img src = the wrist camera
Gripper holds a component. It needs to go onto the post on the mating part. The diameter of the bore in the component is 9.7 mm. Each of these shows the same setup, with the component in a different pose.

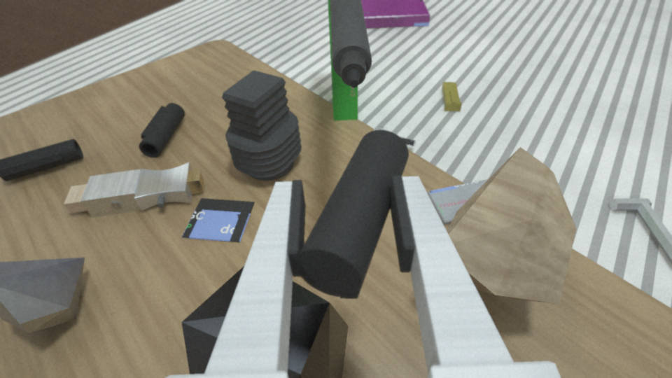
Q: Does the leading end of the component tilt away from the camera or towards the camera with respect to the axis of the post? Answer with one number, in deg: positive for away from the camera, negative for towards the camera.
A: +8
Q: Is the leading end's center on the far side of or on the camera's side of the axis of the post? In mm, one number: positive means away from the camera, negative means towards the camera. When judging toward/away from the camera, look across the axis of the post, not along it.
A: +2.2
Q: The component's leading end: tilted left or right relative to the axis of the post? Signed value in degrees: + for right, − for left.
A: +20
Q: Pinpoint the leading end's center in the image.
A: (383, 151)
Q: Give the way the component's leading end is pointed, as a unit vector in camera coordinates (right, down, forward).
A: [0.34, -0.62, 0.71]

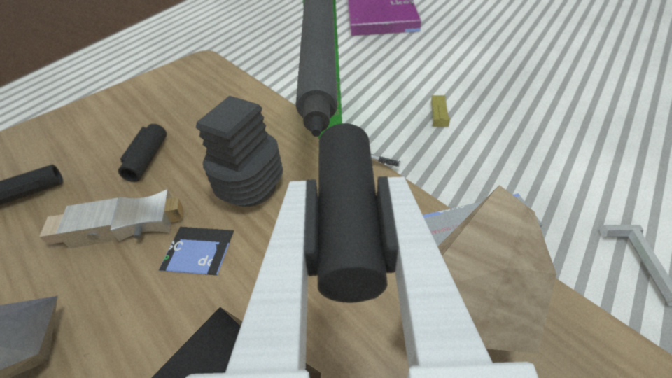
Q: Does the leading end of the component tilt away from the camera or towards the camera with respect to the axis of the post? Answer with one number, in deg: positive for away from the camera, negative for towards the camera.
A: 0
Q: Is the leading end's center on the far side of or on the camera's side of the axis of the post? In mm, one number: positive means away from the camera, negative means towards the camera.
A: -7.6
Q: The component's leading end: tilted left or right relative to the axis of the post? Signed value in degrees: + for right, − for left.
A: 0
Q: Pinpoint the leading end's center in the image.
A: (344, 142)
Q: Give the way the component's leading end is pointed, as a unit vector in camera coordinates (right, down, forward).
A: [-0.02, -0.73, 0.69]

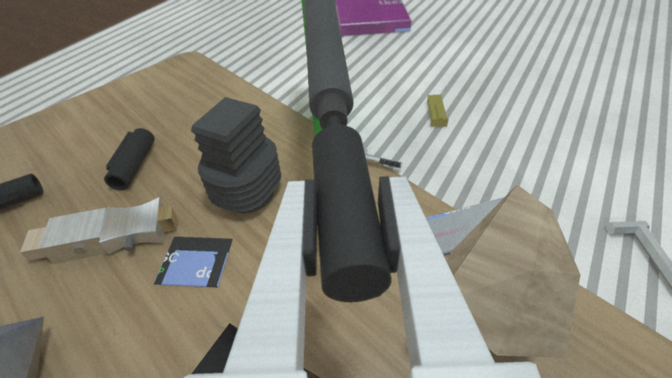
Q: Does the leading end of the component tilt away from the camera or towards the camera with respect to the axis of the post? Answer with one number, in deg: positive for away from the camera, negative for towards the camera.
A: +1
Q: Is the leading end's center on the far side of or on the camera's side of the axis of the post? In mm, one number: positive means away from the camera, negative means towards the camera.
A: -2.4
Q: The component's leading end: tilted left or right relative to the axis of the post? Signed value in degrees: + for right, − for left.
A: -1
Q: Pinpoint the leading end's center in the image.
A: (337, 144)
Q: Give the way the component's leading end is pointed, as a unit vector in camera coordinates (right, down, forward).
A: [-0.09, -0.71, 0.70]

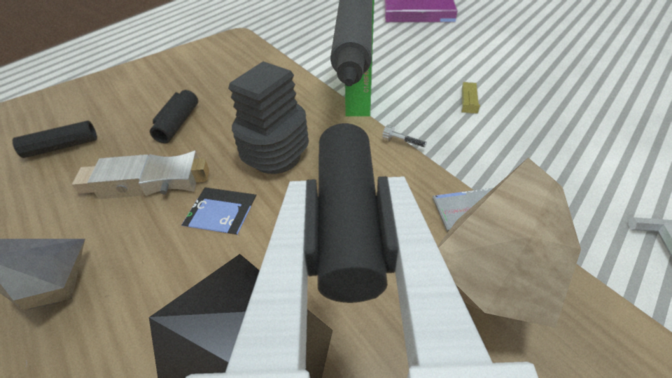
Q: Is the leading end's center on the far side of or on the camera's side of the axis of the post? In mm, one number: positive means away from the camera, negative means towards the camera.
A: +2.1
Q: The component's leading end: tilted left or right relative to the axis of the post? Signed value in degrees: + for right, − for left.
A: -5
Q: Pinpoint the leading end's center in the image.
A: (344, 142)
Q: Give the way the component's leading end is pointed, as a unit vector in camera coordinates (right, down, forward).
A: [-0.02, -0.73, 0.69]

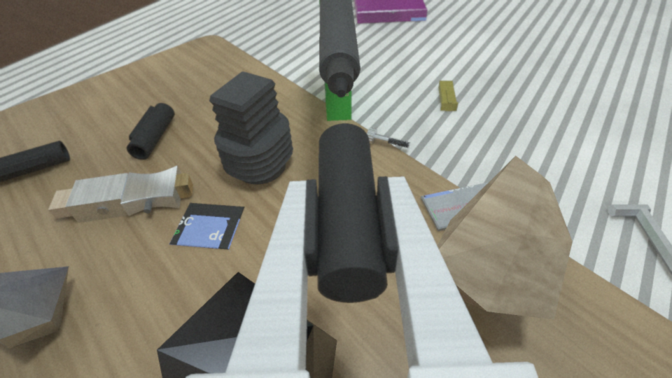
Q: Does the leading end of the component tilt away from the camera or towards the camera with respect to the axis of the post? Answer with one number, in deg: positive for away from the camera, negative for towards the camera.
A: 0
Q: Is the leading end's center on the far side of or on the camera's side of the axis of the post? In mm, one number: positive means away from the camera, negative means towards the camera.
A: 0.0
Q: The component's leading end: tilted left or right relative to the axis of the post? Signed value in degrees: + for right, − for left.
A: 0
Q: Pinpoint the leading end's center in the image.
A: (344, 142)
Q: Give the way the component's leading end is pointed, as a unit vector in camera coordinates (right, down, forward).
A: [-0.02, -0.73, 0.69]

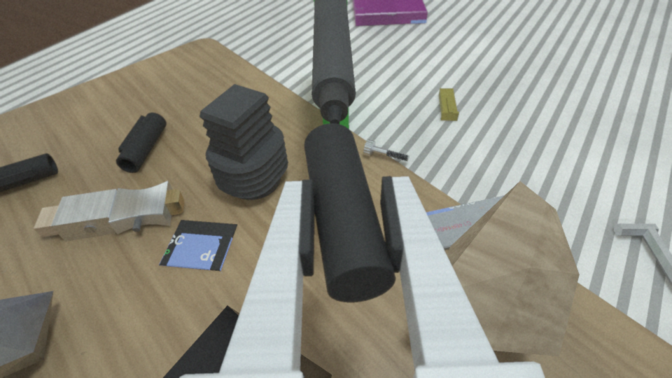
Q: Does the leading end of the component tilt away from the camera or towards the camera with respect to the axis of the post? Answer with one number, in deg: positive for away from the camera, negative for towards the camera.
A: 0
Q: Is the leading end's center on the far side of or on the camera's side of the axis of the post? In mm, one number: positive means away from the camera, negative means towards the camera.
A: -1.7
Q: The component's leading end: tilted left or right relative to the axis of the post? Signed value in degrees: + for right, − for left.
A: -8
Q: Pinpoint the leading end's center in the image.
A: (329, 143)
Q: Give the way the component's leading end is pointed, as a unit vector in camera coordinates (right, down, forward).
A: [-0.16, -0.72, 0.67]

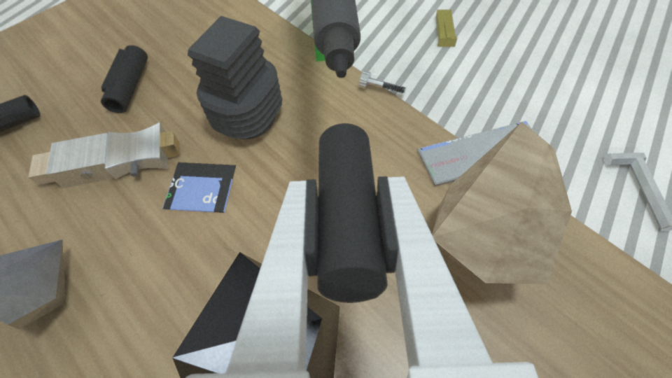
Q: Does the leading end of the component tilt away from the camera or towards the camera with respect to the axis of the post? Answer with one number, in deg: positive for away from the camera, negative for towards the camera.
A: +13
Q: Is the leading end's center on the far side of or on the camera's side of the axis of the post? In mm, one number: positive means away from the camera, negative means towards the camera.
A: +6.1
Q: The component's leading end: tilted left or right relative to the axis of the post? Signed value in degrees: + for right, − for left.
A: +2
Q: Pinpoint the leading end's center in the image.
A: (344, 142)
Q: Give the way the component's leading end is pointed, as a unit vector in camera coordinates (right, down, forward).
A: [-0.02, -0.73, 0.69]
